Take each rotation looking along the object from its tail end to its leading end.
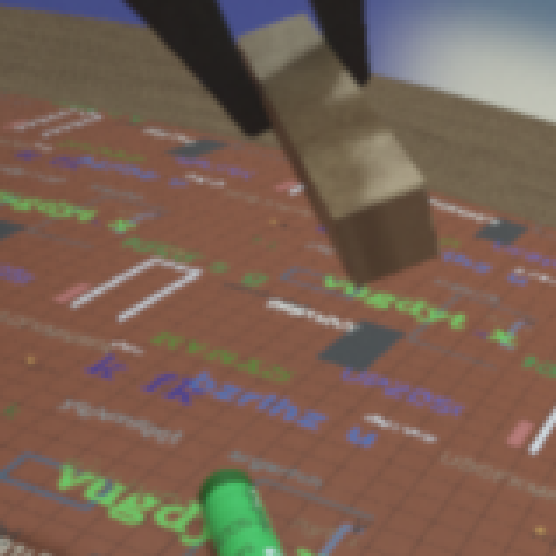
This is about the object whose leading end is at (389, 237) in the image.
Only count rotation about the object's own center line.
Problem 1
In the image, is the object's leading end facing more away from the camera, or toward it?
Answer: Toward
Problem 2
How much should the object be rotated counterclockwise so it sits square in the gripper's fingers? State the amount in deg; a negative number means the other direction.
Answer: -5
